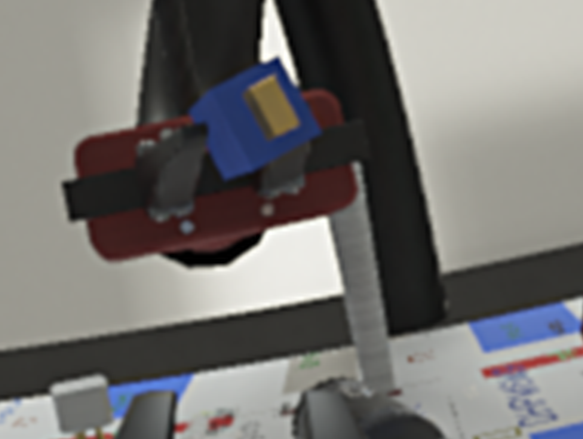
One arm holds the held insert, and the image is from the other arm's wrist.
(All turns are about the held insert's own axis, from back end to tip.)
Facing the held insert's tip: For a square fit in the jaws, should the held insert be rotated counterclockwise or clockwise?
Clockwise
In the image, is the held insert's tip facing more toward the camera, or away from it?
Toward
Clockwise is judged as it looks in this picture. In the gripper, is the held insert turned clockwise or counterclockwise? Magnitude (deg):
16.8° counterclockwise
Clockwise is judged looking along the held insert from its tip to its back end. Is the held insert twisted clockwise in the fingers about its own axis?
No
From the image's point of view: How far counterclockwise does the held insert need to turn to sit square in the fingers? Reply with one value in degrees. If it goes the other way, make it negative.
-16.8
